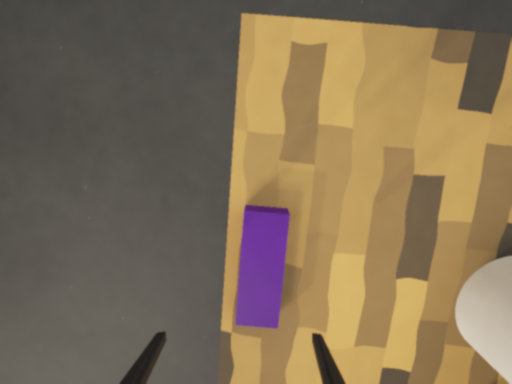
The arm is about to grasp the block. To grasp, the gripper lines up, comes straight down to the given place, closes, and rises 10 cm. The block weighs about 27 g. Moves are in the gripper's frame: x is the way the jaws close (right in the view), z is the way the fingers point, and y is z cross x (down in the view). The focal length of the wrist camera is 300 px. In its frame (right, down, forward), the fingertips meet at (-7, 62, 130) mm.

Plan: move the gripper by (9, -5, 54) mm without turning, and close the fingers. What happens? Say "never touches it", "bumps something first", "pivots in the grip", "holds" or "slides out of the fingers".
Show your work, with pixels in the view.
Open fingertips: (208, 270) and (312, 270)
Their height above the table: 12 mm
Way in: clear.
The fingers overlap it by 4 mm from their tips.
Width at the pads: 26 mm
Once gripped, the pads press on it about 5° from head-on.
Weight: about 27 g
Center of mass: (261, 266), 1 mm horizontally from the middle of where it's gripped
The pads can hold that.
Answer: holds

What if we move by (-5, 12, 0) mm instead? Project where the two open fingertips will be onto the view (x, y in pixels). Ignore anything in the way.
(155, 360) and (298, 361)

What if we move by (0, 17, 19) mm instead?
(180, 341) and (304, 342)
